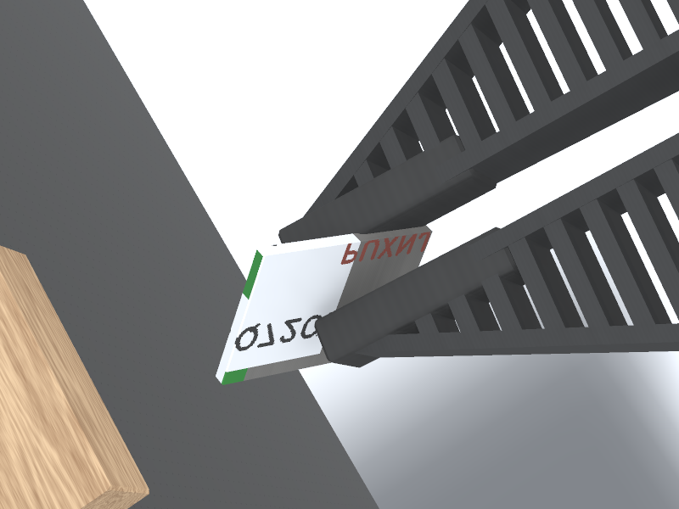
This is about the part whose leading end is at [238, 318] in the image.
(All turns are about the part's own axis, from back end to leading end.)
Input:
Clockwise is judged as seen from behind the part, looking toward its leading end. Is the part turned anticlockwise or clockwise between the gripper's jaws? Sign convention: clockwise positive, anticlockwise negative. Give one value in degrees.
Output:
27
